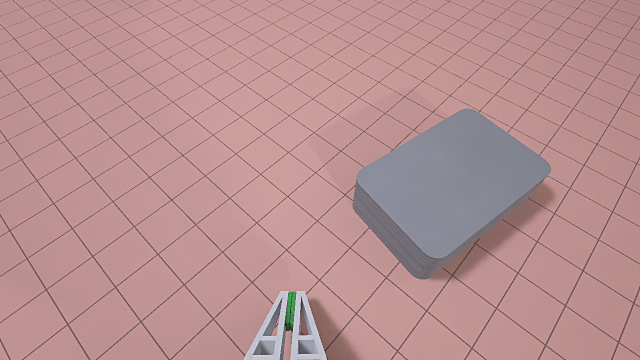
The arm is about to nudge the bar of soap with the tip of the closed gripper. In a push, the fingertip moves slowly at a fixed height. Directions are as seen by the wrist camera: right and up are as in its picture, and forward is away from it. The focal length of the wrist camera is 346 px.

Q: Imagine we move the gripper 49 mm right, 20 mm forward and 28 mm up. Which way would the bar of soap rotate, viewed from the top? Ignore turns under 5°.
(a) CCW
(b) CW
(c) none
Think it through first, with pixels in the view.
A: The push goes from (292, 295) to (401, 220).
In the view, it goes mostly right.
The center of mass is at (447, 186). Projected to the push's height, it's at (444, 190).
The push's line passes through the center of mass.
Pushing right, through the center of mass, slides it with almost no turn.
Answer: c

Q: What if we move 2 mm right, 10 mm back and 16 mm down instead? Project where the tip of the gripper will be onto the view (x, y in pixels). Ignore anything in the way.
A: (296, 346)
